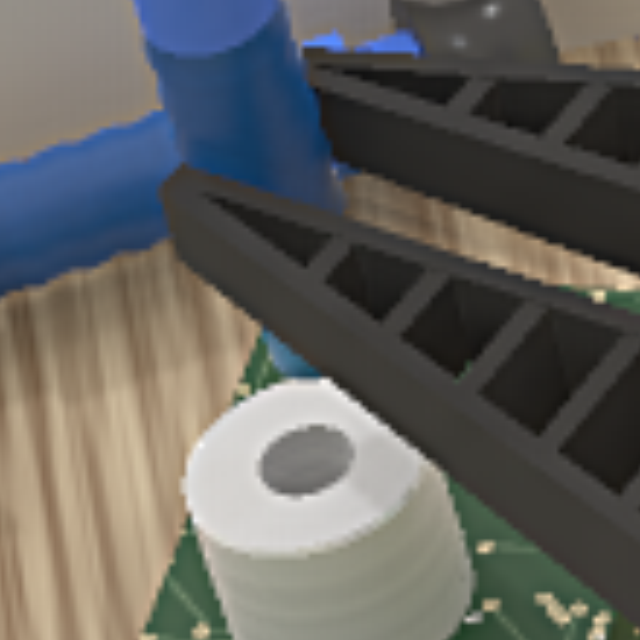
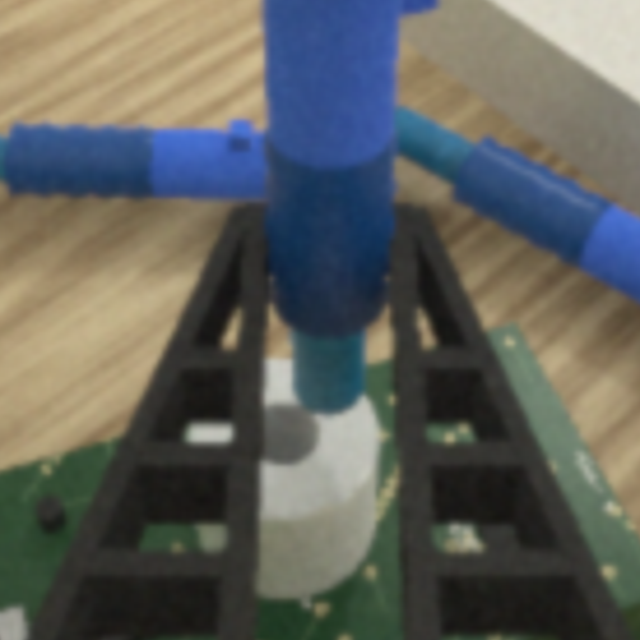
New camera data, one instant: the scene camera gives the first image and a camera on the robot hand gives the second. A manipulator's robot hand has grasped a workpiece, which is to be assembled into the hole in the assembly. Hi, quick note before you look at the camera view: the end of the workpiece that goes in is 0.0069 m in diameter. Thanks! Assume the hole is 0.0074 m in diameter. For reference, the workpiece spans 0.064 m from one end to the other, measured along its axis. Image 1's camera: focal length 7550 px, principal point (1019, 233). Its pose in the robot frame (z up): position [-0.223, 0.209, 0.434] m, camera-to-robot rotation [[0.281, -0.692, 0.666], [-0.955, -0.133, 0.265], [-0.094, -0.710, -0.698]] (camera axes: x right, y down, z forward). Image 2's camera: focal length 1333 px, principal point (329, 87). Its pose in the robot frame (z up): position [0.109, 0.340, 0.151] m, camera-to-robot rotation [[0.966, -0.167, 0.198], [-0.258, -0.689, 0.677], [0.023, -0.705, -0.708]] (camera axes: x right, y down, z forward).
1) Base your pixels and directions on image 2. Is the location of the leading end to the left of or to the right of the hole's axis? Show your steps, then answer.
Leading end at (328, 387), hole at (283, 433)
Gap along the axis ≈ 7.7 mm
Pushed straight in, it lands at (328, 433)
Its miss has a component of 44.8 px right
Scale that way ≈ 10.1 px/mm
Offset = 44.8 / 10.1 = 4.4 mm
So: right

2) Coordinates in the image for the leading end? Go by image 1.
(317, 349)

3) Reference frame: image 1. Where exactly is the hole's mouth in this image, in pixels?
(306, 460)

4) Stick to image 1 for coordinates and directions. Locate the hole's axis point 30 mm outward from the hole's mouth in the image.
(211, 172)

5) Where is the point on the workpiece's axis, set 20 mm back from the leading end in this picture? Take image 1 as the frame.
(255, 154)

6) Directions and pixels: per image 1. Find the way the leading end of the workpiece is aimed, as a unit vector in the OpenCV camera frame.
[0.16, 0.72, 0.68]

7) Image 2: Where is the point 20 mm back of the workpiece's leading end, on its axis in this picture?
(329, 247)

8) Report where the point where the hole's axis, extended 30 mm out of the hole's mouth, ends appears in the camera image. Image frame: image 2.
(275, 228)

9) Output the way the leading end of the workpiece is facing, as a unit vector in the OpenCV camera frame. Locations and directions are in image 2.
[-0.01, 0.75, 0.66]

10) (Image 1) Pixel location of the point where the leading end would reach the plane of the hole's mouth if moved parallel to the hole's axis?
(340, 421)
